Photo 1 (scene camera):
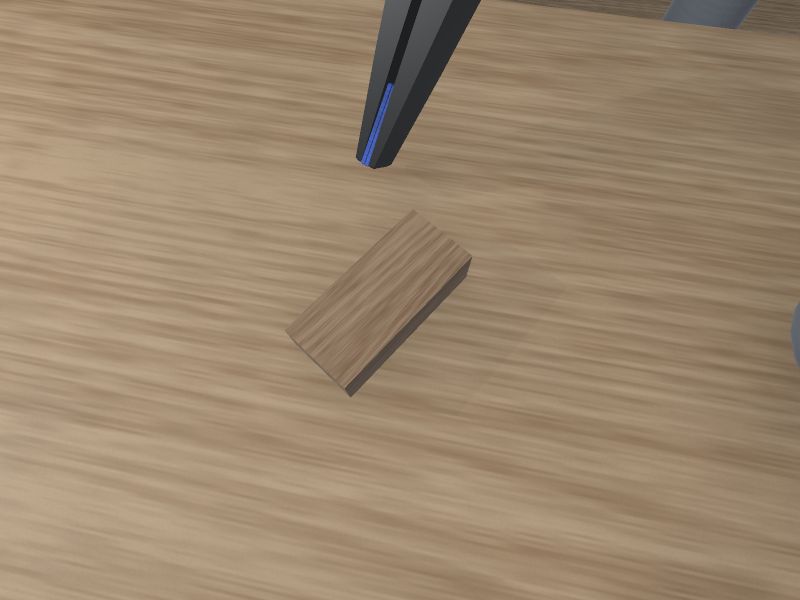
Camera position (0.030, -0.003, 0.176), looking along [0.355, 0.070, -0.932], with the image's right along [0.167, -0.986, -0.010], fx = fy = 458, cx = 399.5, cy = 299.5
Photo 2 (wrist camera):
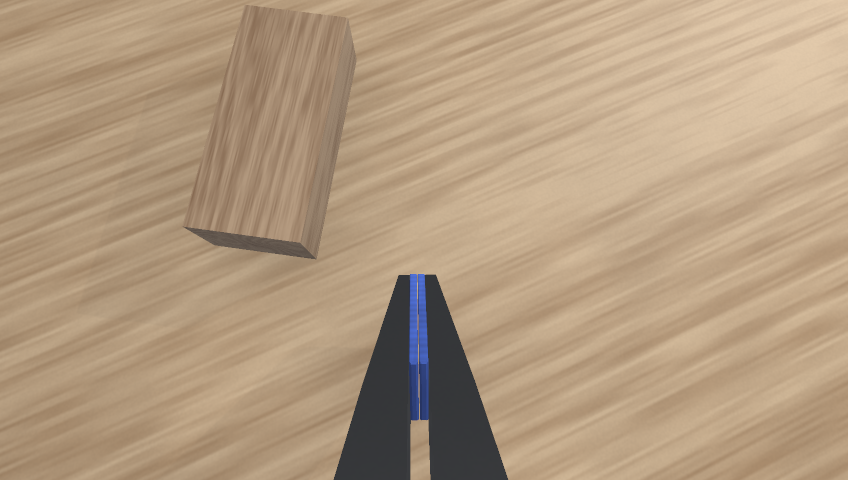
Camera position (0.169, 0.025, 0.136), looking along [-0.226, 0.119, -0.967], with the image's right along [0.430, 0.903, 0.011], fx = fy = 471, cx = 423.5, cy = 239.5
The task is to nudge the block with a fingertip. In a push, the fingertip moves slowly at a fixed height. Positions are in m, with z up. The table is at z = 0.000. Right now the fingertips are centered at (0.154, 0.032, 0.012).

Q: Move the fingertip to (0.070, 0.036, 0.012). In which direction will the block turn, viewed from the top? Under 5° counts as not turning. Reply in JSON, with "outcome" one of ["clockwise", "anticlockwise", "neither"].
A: {"outcome": "anticlockwise"}

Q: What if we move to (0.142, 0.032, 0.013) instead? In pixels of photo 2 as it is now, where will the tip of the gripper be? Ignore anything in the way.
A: (398, 258)

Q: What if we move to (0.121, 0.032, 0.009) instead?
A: (369, 198)

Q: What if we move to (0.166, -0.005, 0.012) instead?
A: (305, 408)

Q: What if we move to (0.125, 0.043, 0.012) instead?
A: (409, 188)
